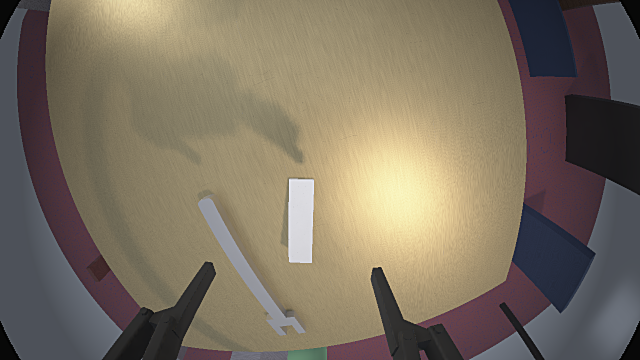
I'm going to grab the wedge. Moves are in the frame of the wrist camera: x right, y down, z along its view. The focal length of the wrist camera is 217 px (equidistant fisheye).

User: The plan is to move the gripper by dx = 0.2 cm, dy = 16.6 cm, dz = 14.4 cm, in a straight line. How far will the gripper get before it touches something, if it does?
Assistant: All the way

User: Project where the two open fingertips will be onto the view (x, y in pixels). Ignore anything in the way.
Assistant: (276, 331) and (341, 332)

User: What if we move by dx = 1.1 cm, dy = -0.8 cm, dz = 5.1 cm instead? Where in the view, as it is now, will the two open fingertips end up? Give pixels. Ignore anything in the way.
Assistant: (253, 237) and (371, 237)

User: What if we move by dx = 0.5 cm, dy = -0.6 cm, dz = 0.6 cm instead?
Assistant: (224, 256) and (377, 260)
